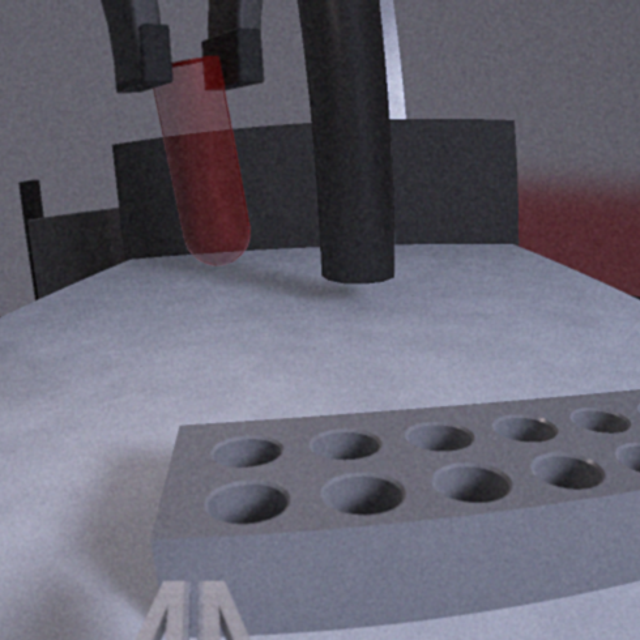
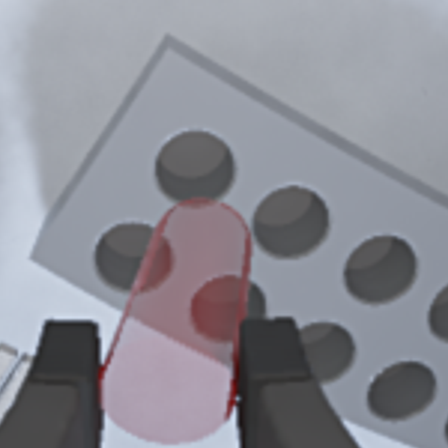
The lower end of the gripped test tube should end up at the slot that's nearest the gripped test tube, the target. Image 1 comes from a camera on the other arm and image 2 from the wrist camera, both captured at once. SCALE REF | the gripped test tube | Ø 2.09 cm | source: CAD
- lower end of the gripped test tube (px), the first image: (222,263)
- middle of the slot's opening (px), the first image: (247,450)
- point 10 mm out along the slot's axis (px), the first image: (244,423)
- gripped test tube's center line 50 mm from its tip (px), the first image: (192,108)
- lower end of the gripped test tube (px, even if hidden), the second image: (206,226)
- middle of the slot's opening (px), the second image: (195,168)
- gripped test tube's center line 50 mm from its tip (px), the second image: (177,346)
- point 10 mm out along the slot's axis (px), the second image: (196,178)
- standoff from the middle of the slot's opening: 63.4 mm
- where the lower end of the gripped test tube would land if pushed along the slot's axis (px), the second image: (194,152)
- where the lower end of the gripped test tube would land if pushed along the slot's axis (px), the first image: (238,446)

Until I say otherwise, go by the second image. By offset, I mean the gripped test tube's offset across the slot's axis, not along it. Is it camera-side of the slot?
Yes.

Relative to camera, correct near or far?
Far

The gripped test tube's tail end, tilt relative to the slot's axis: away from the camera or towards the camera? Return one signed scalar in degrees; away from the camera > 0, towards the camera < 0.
3

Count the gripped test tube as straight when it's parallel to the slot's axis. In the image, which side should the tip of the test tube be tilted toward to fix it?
Left

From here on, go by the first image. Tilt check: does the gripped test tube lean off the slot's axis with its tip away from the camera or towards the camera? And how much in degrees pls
away, 8 degrees

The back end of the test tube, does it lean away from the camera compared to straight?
No
